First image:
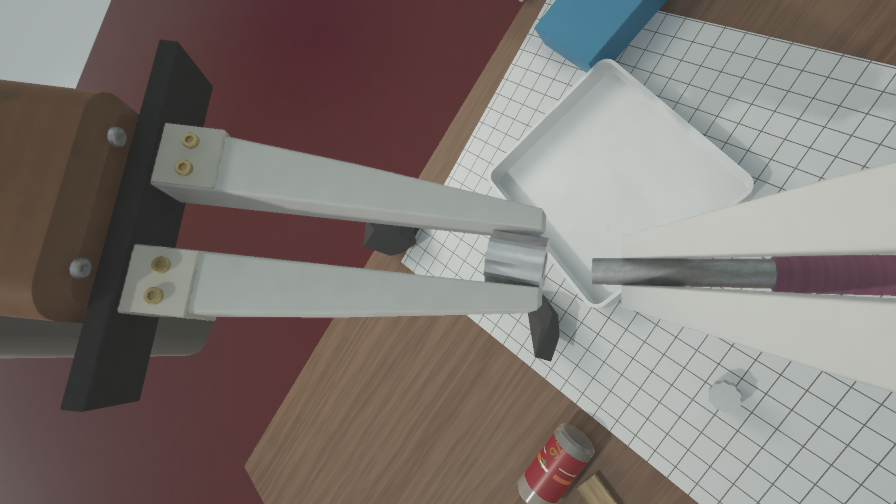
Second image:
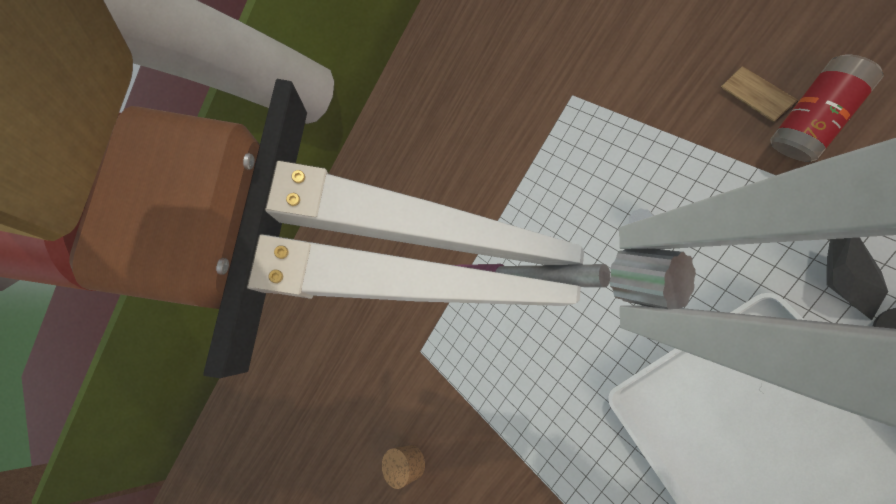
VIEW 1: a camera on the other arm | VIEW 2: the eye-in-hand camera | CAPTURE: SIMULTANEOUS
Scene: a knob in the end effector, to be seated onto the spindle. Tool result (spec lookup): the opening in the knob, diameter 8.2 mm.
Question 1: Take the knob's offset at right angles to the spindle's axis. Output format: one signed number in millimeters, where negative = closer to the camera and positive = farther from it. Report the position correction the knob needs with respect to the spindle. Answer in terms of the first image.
10.4

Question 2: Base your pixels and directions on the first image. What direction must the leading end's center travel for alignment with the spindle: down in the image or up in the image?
down

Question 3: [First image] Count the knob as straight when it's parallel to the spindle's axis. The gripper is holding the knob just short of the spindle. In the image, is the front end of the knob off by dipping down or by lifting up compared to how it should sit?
down

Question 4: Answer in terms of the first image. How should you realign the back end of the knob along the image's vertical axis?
Tilt it down

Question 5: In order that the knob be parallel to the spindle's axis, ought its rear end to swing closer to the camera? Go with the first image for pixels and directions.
no
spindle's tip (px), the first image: [592, 271]
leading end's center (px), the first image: [544, 265]
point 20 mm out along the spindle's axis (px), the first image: [526, 270]
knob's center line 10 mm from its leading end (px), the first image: [510, 259]
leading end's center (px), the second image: [626, 273]
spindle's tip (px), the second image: [604, 275]
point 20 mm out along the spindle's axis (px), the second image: [667, 275]
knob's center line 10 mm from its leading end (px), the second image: [658, 278]
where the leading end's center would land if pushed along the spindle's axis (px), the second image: [588, 273]
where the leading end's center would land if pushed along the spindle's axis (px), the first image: [589, 265]

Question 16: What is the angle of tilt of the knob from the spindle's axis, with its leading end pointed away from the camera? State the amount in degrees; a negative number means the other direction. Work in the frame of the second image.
8

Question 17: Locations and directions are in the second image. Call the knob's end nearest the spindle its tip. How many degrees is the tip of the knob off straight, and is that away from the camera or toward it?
8°, away from the camera
